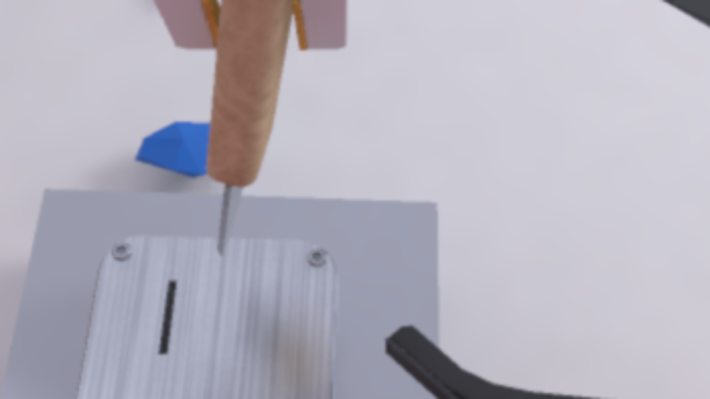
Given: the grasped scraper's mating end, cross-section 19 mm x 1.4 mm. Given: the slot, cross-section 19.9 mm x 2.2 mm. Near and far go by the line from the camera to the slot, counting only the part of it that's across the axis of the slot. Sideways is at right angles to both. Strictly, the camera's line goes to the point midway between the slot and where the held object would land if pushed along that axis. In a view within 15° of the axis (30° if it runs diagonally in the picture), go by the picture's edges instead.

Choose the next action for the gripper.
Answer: Tilt the grasped scraper's top 11° left and 2° toward the camera, pivoting on its tip. Roll it 9° counterclockwise, as seen from its top. Shift the grasped scraper 19.8 mm left and 3.4 mm toward the camera. Then guide it straight in.
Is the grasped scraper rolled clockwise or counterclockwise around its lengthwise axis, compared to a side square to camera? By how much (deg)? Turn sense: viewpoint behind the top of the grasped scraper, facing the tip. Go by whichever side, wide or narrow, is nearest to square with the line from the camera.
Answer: 8° clockwise
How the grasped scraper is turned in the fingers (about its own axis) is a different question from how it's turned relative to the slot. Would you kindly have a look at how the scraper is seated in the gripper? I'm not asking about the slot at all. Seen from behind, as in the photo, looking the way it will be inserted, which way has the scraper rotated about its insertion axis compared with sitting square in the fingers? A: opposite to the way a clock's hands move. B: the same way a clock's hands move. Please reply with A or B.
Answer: B
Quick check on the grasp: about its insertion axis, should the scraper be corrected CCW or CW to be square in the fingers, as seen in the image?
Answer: CCW
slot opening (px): (167, 316)
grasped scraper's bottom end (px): (228, 234)
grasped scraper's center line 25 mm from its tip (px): (237, 169)
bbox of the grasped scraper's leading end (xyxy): [220, 212, 236, 256]
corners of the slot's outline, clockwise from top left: (168, 280), (177, 280), (167, 354), (158, 354)
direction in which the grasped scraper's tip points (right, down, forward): [-0.21, 0.54, 0.82]
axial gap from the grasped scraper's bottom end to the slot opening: 25.6 mm
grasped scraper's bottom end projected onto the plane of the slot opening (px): (239, 279)
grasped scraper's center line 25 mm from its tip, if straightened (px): (215, 179)
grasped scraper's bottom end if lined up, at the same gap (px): (148, 274)
